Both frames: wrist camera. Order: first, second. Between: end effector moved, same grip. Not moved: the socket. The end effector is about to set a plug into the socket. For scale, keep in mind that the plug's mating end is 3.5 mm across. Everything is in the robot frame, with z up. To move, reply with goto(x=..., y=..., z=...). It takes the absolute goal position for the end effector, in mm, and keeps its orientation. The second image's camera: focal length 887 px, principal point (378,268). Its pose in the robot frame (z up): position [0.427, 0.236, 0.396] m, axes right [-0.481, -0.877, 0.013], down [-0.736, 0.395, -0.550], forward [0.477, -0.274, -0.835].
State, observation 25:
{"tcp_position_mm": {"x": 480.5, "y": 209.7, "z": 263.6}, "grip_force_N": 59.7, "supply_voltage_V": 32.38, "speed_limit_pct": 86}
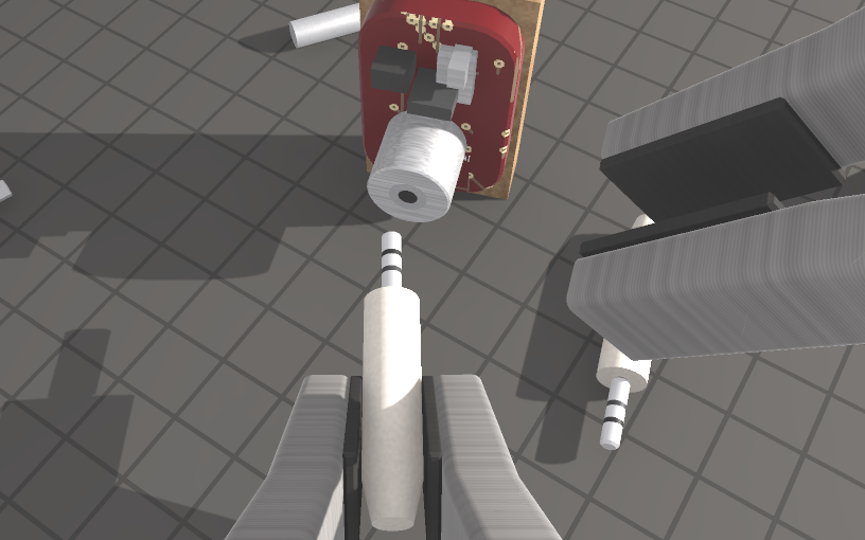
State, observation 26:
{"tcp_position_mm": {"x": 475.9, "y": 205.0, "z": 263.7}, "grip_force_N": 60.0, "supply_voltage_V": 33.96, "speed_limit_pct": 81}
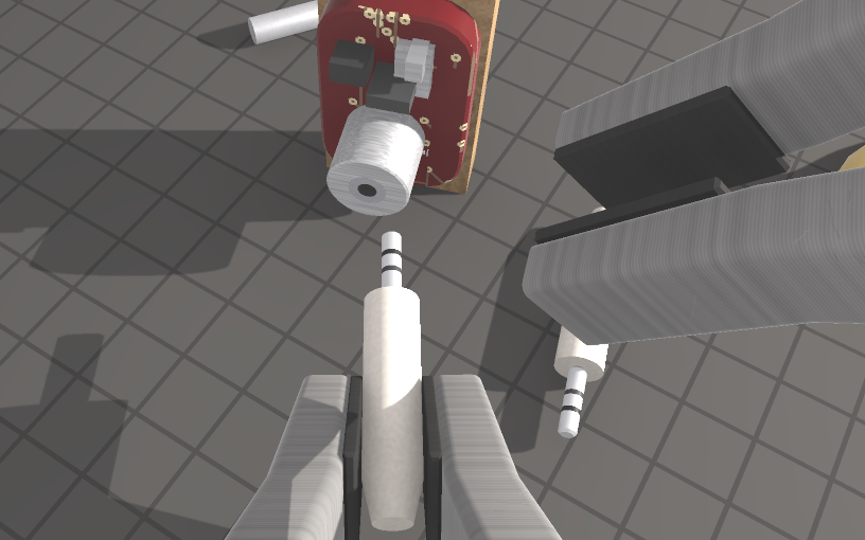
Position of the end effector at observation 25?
{"x": 480.5, "y": 209.7, "z": 263.6}

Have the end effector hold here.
goto(x=475.9, y=205.0, z=263.7)
